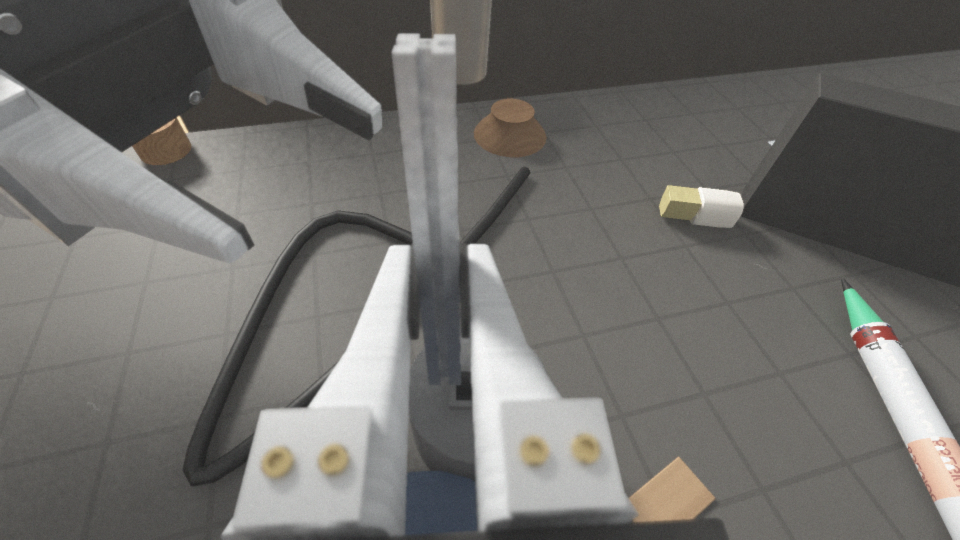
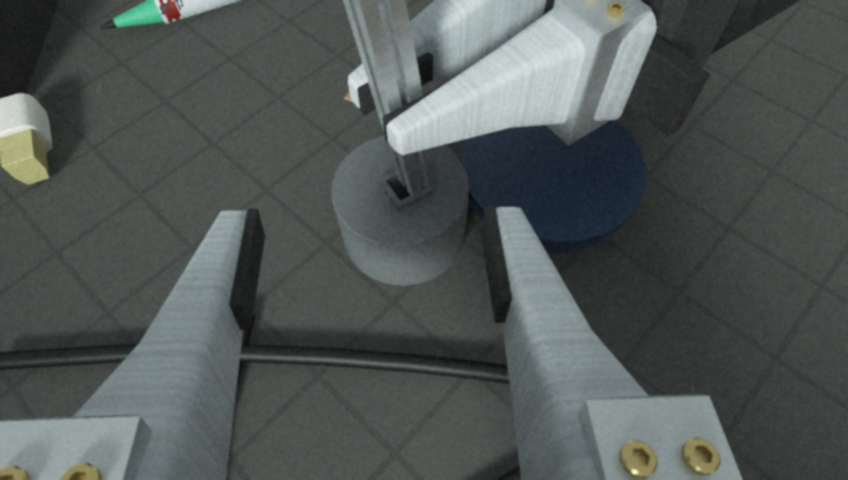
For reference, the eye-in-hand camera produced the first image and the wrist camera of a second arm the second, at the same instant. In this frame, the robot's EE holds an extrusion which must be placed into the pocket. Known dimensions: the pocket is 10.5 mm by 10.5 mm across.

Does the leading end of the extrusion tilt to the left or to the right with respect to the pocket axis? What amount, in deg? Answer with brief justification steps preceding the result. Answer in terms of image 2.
Leading end at [418, 181]
50 mm back along its center line: [393, 80]
If it were straight, that would be at [413, 65]
The difference has a component of 20.6 px to the left
At about 3.91 px/mm, that's 20.6 / 3.91 = 5.3 mm
Its upper end leans asin(5.3 / 50) = 6° that way, so its leading end points to the right
Final answer: right, 6°
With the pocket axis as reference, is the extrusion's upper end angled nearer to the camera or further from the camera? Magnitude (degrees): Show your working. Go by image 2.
Leading end at [418, 181]
50 mm back along its center line: [393, 80]
If it were straight, that would be at [413, 65]
The difference has a component of 11.7 px nearer to the camera
At about 2.79 px/mm, that's 11.7 / 2.79 = 4.2 mm
Its upper end leans asin(4.2 / 50) = 5° that way, so its leading end points further from the camera
Final answer: nearer, 5°
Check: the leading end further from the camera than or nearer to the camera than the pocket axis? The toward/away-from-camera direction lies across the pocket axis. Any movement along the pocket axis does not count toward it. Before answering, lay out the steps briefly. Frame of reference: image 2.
Image 2: leading end at [418, 181], pocket at [405, 184]
Image 1: leading end at [445, 371], pocket at [471, 385]
Let g be the gap along the axis, d the offset away from image 2's camera, and s the offset to the right in image 2
s ≈ 4.6 mm
In image 2 it looks 0.7 mm out along the axis: 0.59 g + 0.81 d - 0.02 s = 0.7
In image 1 it looks 3.9 mm out along the axis: 0.41 g - 0.39 d - 0.82 s = 3.9
Solving: g = 11.6 mm, d = -7.5 mm
Final answer: nearer
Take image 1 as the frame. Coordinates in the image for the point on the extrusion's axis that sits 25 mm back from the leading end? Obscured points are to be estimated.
[442, 320]
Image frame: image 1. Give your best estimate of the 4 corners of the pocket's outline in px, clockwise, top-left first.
[456, 371], [487, 371], [487, 400], [455, 400]
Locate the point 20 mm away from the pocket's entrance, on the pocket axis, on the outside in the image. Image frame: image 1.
[473, 357]
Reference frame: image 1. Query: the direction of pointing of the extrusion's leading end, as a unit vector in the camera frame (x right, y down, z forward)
[-0.02, 0.73, 0.69]
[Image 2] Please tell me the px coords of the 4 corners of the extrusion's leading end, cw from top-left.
[398, 178], [422, 163], [439, 183], [414, 199]
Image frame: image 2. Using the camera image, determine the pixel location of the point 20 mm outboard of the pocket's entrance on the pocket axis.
[402, 148]
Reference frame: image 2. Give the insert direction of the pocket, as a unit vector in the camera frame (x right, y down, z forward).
[0.02, 0.50, 0.87]
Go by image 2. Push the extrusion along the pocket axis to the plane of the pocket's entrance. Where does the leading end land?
[419, 200]
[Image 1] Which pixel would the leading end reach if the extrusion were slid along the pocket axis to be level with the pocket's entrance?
[446, 386]
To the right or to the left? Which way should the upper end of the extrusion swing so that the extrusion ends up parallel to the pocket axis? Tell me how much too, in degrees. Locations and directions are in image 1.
right, 1°
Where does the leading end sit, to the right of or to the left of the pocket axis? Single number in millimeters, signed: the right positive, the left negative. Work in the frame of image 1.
-8.7
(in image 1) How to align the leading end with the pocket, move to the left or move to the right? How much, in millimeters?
right, 8.7 mm
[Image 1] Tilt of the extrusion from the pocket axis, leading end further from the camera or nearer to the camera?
nearer
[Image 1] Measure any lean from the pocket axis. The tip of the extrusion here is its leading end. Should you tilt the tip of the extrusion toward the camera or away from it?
away
